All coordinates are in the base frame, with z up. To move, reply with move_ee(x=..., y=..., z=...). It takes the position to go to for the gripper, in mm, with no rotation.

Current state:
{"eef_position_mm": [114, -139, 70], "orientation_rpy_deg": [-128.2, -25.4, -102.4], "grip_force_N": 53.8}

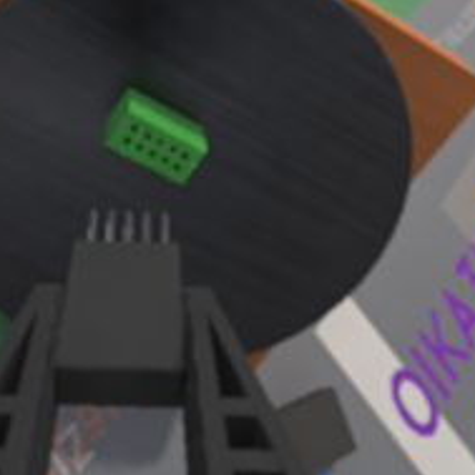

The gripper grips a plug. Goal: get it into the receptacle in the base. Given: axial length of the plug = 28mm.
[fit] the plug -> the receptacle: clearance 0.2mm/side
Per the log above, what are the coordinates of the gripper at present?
[114, -139, 70]
